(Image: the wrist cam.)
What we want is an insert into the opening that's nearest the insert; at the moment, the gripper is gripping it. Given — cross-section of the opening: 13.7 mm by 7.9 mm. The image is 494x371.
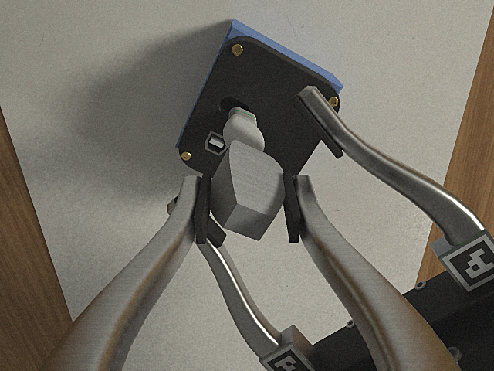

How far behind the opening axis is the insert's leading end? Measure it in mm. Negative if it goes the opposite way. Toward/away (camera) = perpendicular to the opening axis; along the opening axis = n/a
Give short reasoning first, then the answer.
Leading end at (242, 116), opening at (234, 109)
Gap along the axis ≈ 1.9 mm
Pushed straight in, it lands at (242, 115)
Its miss has a component of 5.5 px away from the viewer
Scale that way ≈ 2.21 px/mm
Offset = 5.5 / 2.21 = 2.5 mm
So: 2.5
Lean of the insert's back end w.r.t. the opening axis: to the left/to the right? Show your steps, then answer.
Leading end at (242, 116)
50 mm back along its center line: (245, 175)
If it were straight, that would be at (241, 167)
The difference has a component of 4.4 px to the right
At about 3.11 px/mm, that's 4.4 / 3.11 = 1.4 mm
Its back end leans asin(1.4 / 50) = 2° that way, so its leading end points to the left
So: right
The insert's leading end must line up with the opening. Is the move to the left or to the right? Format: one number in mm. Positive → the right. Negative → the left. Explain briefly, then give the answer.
Leading end at (242, 116), opening at (234, 109)
Gap along the axis ≈ 1.9 mm
Pushed straight in, it lands at (242, 115)
Its miss has a component of 8.4 px to the right
Scale that way ≈ 2.28 px/mm
Offset = 8.4 / 2.28 = 3.7 mm
So: -3.7
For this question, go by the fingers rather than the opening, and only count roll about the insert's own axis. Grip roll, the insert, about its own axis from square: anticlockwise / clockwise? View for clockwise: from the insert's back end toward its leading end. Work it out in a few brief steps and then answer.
Across its leading end, its midline runs from (230, 111) to (254, 122)
Square in the fingers, that would run from (229, 116) to (256, 116)
So it's rolled about 27° clockwise
So: clockwise
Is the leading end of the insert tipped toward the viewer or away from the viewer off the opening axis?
toward
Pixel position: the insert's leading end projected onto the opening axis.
(234, 110)
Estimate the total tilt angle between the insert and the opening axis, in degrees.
4
